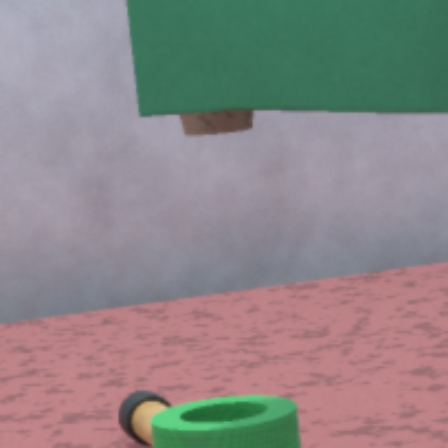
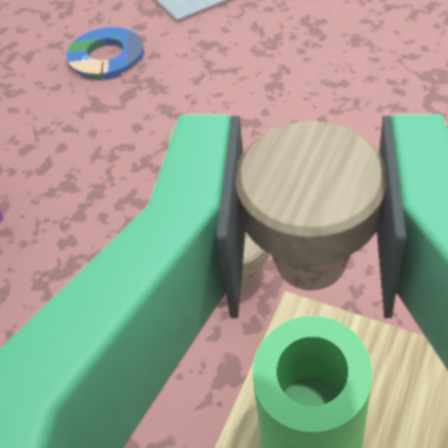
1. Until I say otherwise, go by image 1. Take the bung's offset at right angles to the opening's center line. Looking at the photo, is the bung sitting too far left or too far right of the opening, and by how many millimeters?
Too far right, 4.9 mm
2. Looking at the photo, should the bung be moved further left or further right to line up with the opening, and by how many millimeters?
Further left, 4.9 mm
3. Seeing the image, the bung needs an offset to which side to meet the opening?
The left
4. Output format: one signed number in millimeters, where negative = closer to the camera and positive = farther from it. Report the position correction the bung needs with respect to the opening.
1.5
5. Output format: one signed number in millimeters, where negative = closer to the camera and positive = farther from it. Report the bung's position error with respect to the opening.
-1.5
